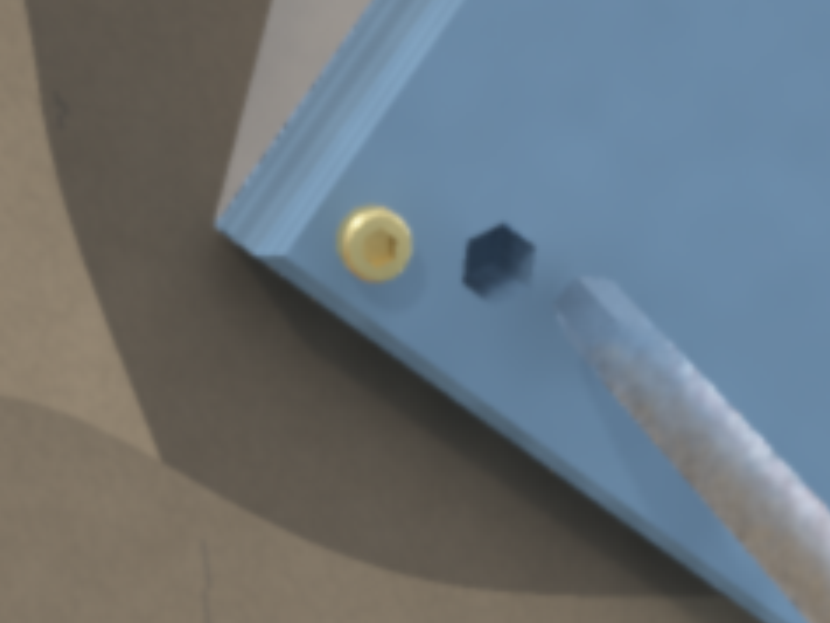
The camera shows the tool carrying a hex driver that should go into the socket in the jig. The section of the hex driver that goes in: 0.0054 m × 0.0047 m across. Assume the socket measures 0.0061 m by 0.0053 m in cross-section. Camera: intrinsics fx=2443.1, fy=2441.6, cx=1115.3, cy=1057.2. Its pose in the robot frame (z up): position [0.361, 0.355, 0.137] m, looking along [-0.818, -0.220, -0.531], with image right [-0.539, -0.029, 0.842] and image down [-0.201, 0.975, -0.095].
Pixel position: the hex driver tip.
[587, 308]
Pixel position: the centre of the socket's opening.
[498, 265]
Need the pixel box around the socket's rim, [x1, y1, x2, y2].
[462, 224, 534, 304]
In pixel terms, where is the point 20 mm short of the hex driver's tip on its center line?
[677, 407]
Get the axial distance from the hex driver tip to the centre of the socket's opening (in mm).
3.1
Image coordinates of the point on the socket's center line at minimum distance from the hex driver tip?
[518, 278]
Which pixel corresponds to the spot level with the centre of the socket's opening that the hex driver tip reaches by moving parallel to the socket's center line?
[567, 294]
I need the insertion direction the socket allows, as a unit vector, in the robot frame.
[-0.08, -0.62, -0.78]
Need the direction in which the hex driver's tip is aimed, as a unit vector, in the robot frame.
[-0.22, -0.68, -0.70]
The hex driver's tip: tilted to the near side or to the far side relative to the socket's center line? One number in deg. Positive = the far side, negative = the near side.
+8
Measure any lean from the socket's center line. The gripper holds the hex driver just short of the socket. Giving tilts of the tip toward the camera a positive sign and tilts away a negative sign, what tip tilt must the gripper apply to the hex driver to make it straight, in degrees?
+8°
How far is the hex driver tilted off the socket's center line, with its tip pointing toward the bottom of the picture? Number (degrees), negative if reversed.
-6
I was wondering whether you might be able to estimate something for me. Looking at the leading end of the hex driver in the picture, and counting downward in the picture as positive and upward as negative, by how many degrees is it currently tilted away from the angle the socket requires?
-6°
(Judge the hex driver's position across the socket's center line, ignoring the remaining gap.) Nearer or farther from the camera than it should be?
farther
